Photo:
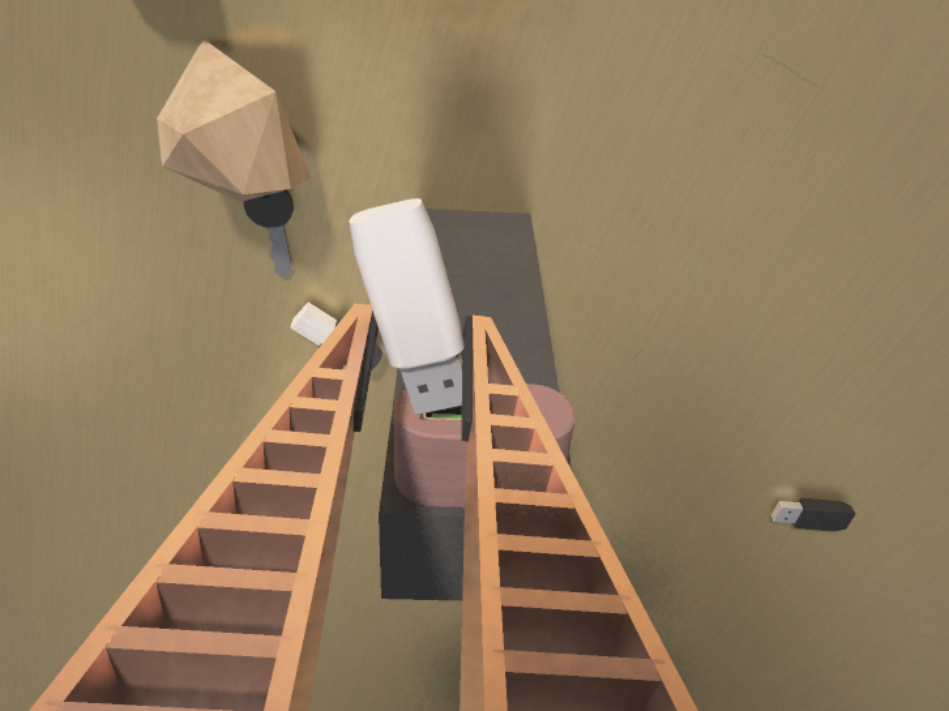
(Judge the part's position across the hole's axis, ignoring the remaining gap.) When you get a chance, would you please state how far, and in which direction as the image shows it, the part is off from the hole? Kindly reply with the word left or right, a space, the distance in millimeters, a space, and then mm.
left 2 mm
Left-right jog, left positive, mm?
-2 mm
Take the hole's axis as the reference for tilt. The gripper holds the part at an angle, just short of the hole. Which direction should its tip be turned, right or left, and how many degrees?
Left, 17 degrees
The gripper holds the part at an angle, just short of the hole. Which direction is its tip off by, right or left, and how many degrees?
Right, 17 degrees
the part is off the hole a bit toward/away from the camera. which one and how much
toward, 4 mm
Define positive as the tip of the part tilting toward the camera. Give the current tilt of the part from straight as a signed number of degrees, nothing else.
11
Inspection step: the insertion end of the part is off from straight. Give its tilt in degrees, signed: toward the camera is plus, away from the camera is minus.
11°
